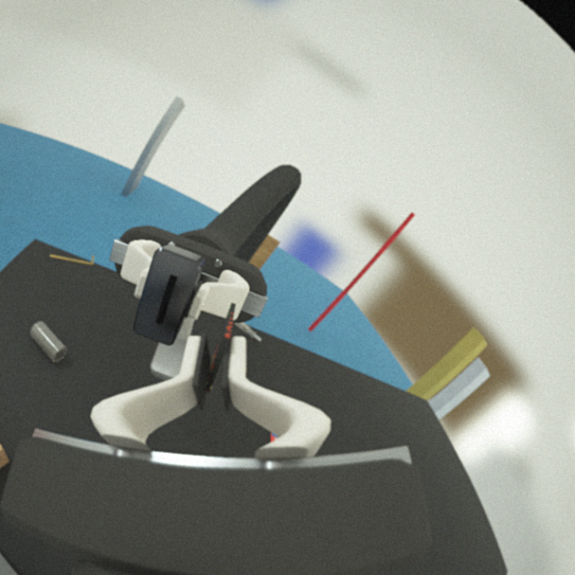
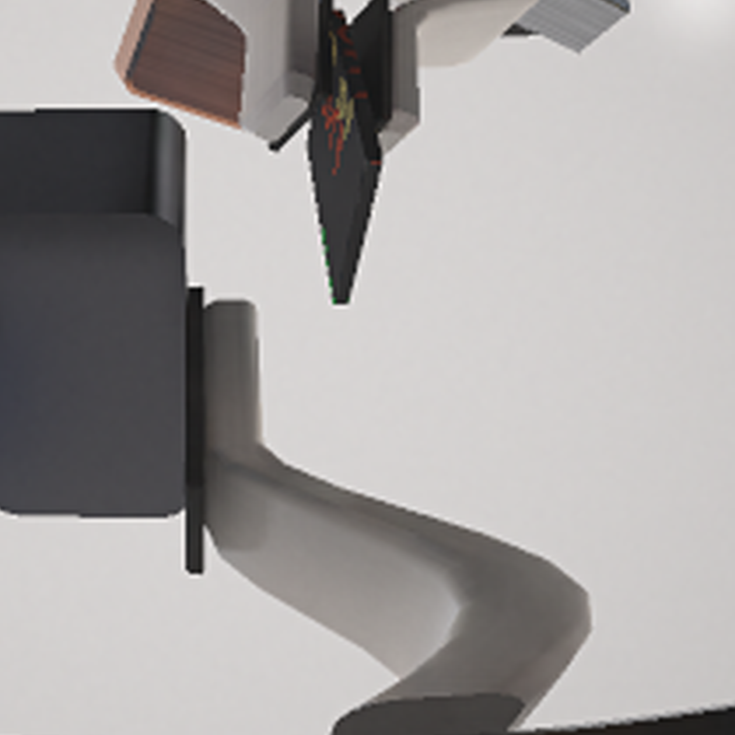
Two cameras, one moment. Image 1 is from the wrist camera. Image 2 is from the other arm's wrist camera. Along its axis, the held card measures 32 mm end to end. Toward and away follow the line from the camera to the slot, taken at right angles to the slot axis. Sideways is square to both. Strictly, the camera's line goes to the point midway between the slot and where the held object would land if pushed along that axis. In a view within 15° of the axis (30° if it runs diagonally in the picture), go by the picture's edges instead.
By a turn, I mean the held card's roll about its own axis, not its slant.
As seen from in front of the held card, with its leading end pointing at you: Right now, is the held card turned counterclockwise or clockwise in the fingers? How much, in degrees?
Counterclockwise, 20°
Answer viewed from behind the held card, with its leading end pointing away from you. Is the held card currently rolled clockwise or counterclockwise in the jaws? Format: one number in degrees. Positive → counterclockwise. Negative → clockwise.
-20
